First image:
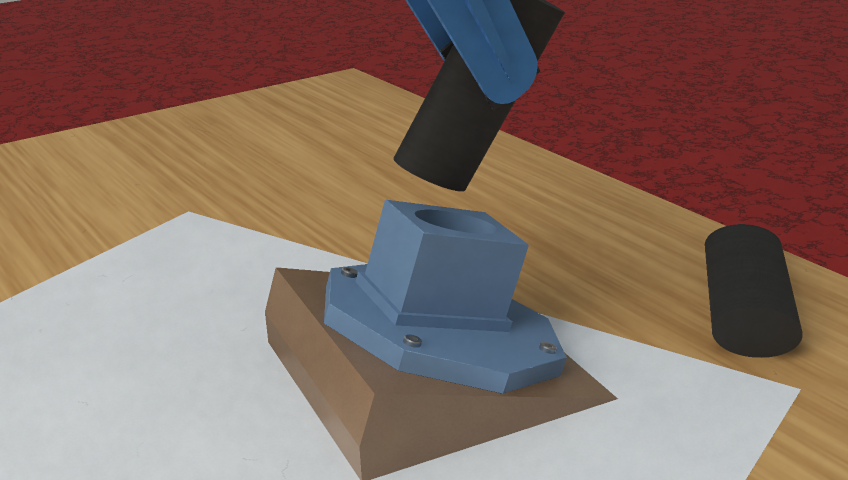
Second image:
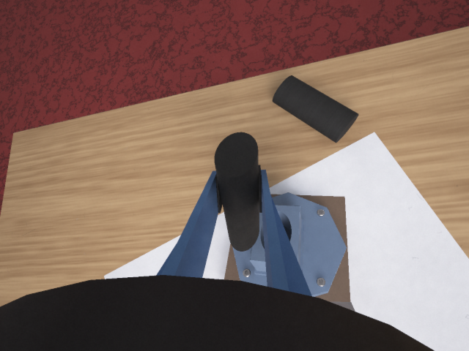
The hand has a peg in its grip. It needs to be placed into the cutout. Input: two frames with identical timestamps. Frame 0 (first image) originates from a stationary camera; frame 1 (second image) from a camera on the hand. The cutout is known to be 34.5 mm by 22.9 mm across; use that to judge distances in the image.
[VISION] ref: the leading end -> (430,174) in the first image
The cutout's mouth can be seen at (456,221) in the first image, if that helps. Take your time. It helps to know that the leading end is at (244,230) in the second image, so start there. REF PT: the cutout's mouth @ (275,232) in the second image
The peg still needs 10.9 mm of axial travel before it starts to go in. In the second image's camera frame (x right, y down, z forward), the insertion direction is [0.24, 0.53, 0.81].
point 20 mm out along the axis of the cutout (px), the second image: (272,221)
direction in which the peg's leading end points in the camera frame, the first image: [-0.46, 0.83, 0.30]
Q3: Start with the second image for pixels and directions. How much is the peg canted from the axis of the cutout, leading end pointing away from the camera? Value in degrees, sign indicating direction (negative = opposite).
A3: -5
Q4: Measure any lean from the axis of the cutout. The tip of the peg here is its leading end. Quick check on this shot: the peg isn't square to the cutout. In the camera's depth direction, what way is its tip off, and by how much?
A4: Toward the camera, 5°
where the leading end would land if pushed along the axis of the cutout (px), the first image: (422,200)
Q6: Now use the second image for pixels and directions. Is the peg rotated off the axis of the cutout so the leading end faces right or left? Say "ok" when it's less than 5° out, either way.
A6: left
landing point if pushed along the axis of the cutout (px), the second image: (247,235)
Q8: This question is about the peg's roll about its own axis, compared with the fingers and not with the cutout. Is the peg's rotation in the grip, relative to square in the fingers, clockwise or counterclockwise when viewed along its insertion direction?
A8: Clockwise
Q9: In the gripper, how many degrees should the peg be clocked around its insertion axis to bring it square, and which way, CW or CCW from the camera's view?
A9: 9° CCW
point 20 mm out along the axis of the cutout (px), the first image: (471,171)
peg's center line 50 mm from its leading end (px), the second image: (239,186)
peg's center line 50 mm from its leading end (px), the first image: (492,58)
